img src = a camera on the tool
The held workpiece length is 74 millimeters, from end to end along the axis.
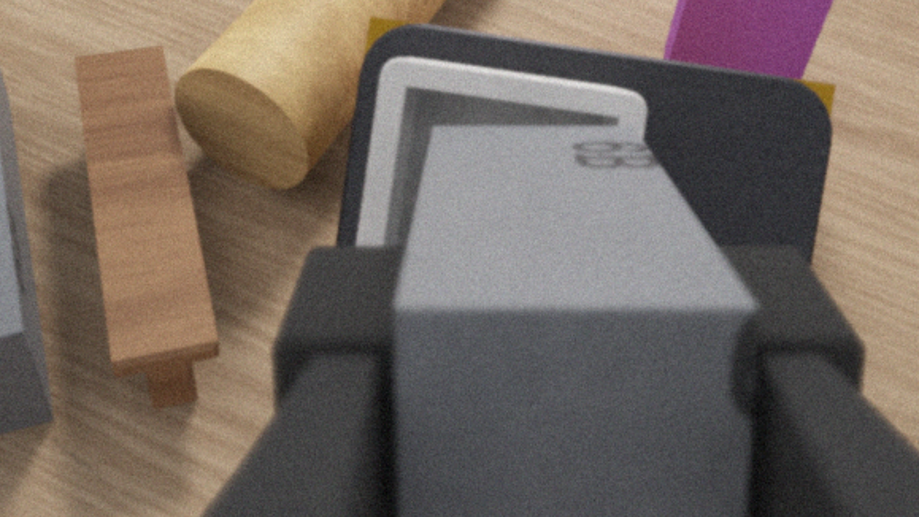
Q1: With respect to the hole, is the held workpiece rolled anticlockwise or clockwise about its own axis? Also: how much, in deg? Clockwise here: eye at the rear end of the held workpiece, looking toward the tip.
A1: Anticlockwise, 8°
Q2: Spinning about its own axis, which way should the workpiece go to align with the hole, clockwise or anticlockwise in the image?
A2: It should go clockwise.
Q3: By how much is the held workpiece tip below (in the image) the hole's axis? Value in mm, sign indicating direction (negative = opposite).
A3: +1
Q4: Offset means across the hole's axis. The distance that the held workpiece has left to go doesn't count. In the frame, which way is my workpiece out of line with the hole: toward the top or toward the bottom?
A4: bottom
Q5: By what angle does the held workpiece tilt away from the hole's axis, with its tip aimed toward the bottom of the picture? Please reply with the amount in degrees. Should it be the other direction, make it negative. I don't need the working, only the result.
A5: -7
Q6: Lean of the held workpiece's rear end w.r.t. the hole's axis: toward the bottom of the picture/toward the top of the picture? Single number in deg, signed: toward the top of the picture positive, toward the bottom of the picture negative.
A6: -7
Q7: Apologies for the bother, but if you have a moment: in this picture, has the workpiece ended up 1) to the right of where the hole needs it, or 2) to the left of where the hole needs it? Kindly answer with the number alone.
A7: 1
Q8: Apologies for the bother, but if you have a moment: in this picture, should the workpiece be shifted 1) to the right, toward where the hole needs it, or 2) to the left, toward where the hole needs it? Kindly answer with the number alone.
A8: 2
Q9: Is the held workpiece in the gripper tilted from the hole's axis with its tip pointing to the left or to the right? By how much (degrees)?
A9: Left, 1°
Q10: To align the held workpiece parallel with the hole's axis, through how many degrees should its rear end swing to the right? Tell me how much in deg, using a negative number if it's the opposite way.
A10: -1
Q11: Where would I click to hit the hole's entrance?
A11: [496, 207]
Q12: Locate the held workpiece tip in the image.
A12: [532, 222]
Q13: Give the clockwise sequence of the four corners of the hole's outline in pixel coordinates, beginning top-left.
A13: [405, 85], [619, 117], [586, 327], [375, 296]
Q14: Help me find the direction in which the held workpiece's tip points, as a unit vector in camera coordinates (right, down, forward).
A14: [0.00, -0.19, 0.98]
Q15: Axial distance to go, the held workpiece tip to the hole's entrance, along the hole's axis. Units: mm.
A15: Unclear when looking along the axis: roughly 0 to 17 mm. A look from the side would settle it.
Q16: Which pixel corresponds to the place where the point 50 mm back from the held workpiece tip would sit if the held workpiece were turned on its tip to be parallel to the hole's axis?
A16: [542, 292]
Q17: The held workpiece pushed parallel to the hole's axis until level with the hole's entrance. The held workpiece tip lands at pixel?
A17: [531, 215]
